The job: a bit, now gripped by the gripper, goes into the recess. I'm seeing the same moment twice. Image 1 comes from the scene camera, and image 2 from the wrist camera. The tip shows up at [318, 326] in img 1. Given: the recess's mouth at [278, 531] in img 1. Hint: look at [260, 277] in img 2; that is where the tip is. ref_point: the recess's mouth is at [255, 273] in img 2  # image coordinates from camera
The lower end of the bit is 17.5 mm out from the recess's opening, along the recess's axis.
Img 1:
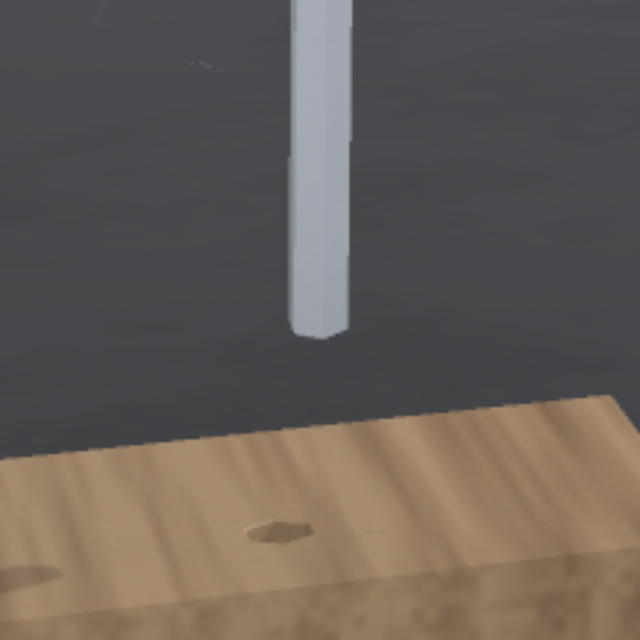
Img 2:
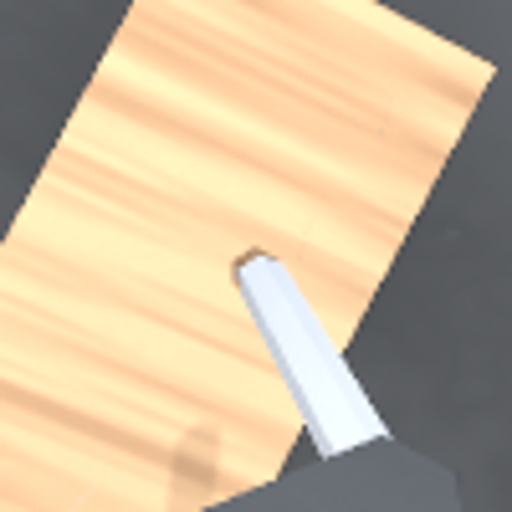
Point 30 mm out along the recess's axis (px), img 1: [264, 191]
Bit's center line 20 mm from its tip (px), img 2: [304, 355]
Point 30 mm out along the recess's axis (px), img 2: [247, 356]
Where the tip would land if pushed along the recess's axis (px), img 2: [263, 237]
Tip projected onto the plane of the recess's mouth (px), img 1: [326, 521]
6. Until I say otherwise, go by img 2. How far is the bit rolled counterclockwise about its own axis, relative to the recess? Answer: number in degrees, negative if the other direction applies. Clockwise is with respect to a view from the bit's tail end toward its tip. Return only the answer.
0
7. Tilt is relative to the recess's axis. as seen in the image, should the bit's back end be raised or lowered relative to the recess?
it should be raised.
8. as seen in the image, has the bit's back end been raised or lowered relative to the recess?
it's been lowered.
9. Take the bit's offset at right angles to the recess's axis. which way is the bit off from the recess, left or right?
right
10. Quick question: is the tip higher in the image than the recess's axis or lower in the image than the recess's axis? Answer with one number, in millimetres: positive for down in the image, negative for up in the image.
-4
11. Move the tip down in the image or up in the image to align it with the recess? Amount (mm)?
4 mm down
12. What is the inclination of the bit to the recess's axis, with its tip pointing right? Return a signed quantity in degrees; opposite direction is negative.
-12
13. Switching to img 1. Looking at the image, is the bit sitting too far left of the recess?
No
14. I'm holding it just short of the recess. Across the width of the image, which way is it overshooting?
To the right.
